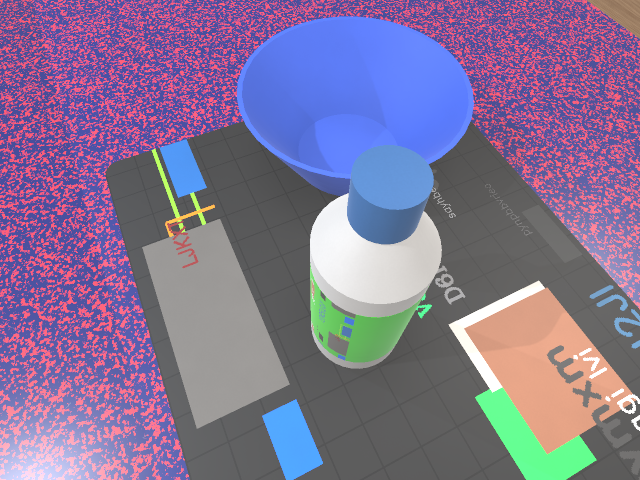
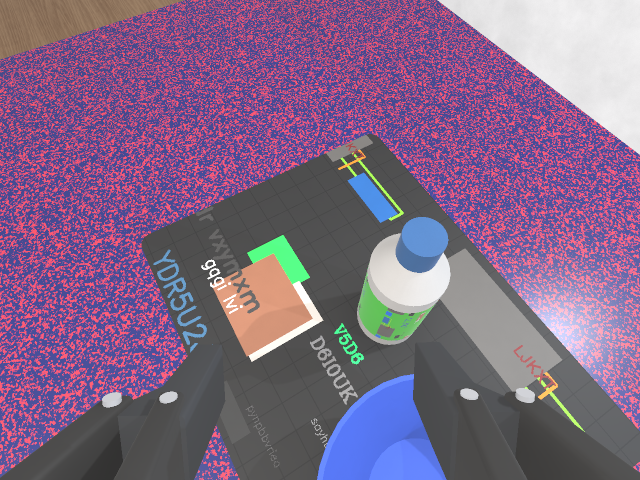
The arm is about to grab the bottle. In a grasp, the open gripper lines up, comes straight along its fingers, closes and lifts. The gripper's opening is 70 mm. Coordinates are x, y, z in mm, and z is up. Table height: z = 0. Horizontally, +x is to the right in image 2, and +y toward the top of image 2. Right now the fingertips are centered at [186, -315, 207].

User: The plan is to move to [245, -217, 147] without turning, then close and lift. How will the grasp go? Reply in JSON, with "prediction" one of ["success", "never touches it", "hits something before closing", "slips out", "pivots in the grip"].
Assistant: {"prediction": "success"}

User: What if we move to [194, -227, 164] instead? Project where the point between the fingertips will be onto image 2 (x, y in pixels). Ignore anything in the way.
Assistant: [333, 226]

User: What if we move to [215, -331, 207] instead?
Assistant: [401, 420]
